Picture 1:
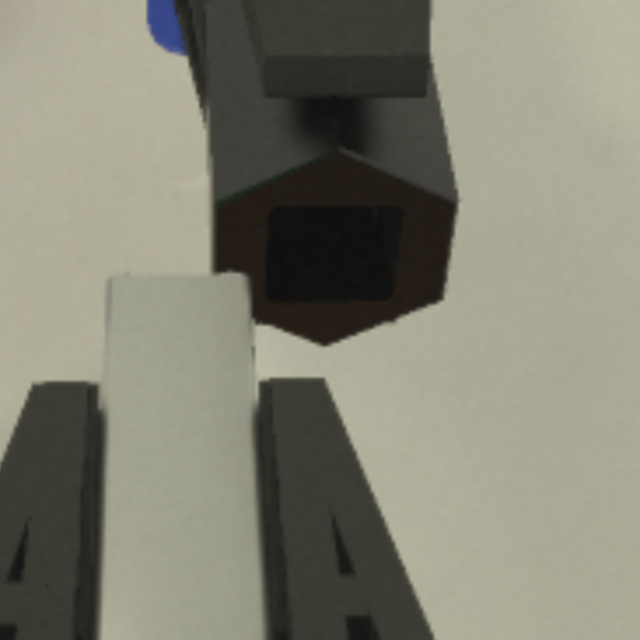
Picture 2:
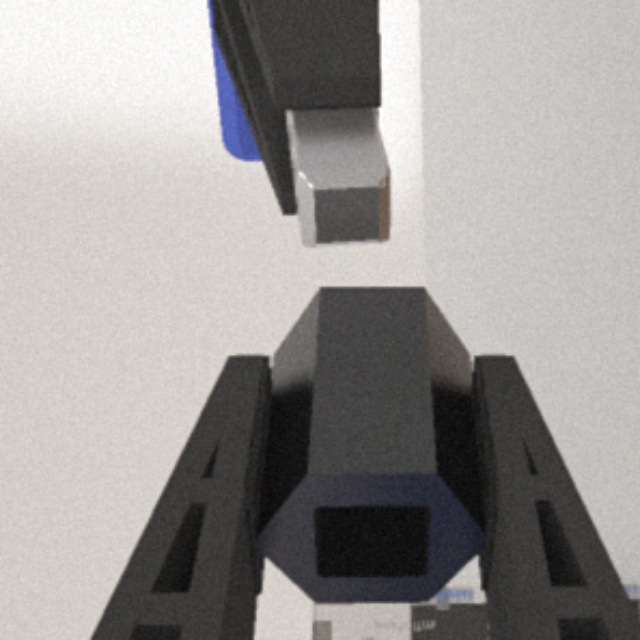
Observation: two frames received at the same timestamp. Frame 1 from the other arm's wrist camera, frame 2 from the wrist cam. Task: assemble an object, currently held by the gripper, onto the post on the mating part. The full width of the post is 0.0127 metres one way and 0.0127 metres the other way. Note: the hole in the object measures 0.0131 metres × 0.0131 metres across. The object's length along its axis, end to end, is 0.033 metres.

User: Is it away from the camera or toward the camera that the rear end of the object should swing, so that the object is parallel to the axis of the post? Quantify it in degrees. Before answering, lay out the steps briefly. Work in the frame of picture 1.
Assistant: Leading end at (332, 255)
20 mm back along its center line: (318, 125)
If it were straight, that would be at (317, 144)
The difference has a component of 19.2 px toward the camera
At about 7.83 px/mm, that's 19.2 / 7.83 = 2.5 mm
Its rear end leans asin(2.5 / 20) = 7° that way, so its leading end points away from the camera
So: away, 7°
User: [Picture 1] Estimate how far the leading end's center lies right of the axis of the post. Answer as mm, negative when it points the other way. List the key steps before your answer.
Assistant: Leading end at (332, 255), post at (178, 316)
Gap along the axis ≈ 11.8 mm
Pushed straight on, it lands at (342, 331)
Its miss has a component of 162.5 px right
Scale that way ≈ 10.86 px/mm
Offset = 162.5 / 10.86 = 15.0 mm
So: 15.0
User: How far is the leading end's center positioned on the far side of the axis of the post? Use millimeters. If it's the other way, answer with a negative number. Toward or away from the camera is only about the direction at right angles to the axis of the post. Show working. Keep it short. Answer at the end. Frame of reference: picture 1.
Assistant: Picture 1: leading end at (332, 255), post at (178, 316)
Picture 2: leading end at (372, 353), post at (347, 215)
Let g be the gap along the axis, d the offset away from picture 1's camera, and s the offset to the right in picture 1
s ≈ 15.0 mm
In picture 1 it looks 5.8 mm out along the axis: 0.63 g - 0.77 d + 0.06 s = 5.8
In picture 2 it looks 0.0 mm across the axis (right is positive): 0.98 d - 0.22 s = 0.0
Solving: g = 11.9 mm, d = 3.4 mm
So: 3.4
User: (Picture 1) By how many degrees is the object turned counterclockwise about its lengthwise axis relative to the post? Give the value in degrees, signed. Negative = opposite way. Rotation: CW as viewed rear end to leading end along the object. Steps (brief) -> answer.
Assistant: Across its leading end, its midline runs from (212, 256) to (451, 254)
Matched to the post, that would run from (212, 256) to (451, 254)
So it's rolled about 0°
So: 0
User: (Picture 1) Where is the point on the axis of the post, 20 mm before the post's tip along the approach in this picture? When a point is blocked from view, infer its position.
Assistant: (177, 191)
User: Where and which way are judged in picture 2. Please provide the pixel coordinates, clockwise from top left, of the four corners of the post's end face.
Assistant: (307, 184), (385, 180), (384, 244), (310, 249)
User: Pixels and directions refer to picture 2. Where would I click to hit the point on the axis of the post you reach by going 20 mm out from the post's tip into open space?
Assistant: (363, 305)
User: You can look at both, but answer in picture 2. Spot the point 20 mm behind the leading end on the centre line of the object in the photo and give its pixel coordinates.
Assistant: (372, 459)
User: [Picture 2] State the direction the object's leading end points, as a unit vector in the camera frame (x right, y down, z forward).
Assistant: [-0.05, -0.66, 0.75]
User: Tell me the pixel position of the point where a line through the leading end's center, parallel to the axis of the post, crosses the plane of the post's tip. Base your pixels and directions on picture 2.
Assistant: (362, 300)
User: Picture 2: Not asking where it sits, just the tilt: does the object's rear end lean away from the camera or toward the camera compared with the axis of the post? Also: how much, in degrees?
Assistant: toward, 1°
